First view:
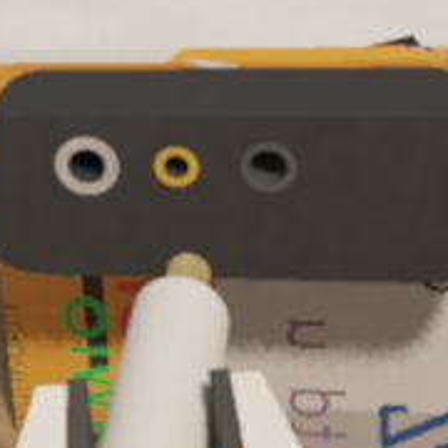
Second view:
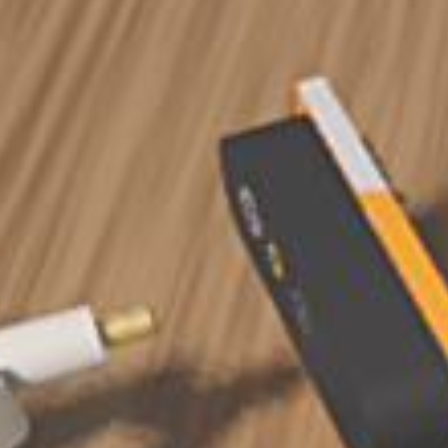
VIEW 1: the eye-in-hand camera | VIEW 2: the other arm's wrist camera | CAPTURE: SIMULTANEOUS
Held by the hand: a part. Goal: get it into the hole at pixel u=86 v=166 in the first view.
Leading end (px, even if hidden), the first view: (189, 269)
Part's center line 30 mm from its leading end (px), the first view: (161, 423)
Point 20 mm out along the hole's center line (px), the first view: (66, 236)
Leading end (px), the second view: (154, 319)
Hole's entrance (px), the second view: (250, 211)
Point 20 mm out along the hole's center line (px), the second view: (152, 242)
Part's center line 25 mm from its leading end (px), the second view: (22, 357)
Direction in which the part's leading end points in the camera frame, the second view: [0.93, -0.31, 0.20]
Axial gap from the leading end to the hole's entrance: 25 mm
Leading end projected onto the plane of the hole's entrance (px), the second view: (282, 277)
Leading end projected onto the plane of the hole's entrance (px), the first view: (199, 174)
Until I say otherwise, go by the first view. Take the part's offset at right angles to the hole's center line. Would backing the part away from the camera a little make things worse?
No
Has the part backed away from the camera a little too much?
No
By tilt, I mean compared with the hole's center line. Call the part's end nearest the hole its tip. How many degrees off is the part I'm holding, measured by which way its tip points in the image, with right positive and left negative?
2°
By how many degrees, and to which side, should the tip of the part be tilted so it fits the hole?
2° to the left
